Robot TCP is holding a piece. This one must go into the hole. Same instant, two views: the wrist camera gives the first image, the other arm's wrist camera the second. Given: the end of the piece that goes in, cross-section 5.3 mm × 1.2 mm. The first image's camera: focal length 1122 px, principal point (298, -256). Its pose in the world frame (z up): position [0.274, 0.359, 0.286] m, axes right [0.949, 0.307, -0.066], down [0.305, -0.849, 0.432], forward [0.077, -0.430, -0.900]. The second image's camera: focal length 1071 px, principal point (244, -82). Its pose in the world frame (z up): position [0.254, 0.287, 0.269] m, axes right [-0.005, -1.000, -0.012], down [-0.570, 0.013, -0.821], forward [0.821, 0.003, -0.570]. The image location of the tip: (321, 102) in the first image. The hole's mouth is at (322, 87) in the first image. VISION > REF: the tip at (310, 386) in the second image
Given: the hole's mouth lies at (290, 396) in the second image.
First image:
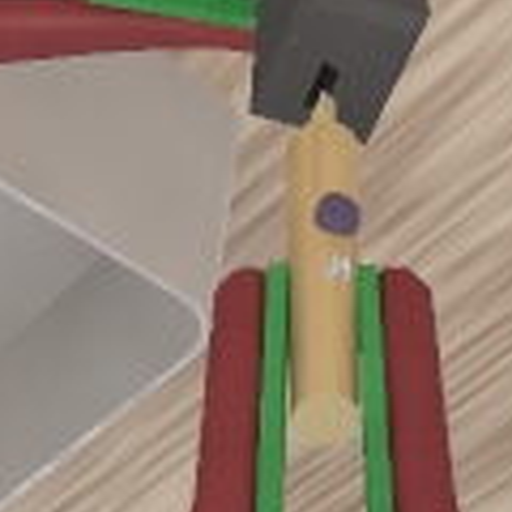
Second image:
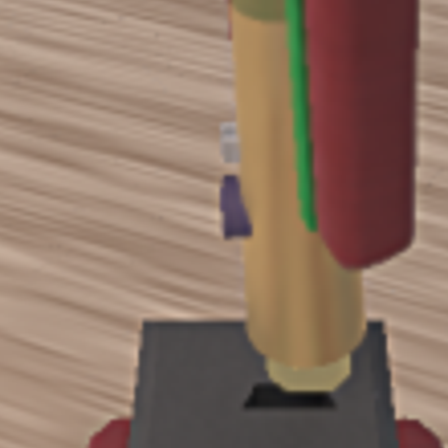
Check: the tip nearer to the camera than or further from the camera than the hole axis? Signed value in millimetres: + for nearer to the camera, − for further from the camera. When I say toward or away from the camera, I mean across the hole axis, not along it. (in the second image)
0
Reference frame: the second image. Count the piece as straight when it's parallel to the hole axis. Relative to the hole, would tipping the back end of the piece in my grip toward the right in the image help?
Yes
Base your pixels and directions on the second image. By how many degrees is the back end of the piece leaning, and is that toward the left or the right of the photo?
3°, toward the left.
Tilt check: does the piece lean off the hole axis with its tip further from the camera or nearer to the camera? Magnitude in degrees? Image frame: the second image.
Further, 1 degree
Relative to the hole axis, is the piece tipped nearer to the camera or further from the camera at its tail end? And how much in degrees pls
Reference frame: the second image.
Nearer, 1 degree
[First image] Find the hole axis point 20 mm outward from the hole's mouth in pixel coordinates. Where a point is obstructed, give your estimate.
(323, 267)
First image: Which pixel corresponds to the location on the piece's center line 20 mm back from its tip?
(323, 273)
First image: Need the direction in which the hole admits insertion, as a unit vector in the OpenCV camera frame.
[0.01, -0.44, 0.90]
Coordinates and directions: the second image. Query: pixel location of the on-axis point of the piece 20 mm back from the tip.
(295, 170)
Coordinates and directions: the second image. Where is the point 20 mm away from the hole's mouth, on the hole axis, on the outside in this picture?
(291, 176)
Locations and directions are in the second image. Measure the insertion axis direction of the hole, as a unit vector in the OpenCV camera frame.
[0.02, 0.85, 0.52]
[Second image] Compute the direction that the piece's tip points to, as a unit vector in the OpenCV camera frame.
[0.07, 0.84, 0.54]
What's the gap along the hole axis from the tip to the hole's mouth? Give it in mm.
0 mm
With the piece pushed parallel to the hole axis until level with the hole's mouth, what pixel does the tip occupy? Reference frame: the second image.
(310, 391)
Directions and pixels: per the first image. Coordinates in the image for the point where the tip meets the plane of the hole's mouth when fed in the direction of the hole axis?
(321, 98)
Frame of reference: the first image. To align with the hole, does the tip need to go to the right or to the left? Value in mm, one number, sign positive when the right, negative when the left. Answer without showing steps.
0
